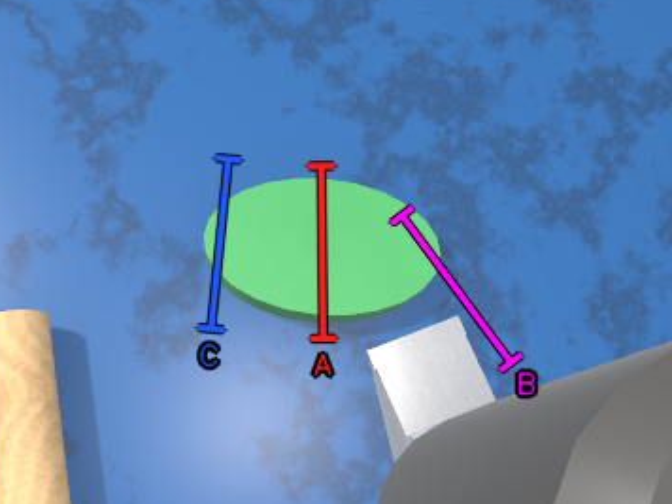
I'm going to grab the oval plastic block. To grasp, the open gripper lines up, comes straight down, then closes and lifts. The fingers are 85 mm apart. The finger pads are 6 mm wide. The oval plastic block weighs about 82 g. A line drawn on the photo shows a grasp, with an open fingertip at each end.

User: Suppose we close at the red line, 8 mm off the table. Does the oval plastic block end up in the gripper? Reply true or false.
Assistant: true
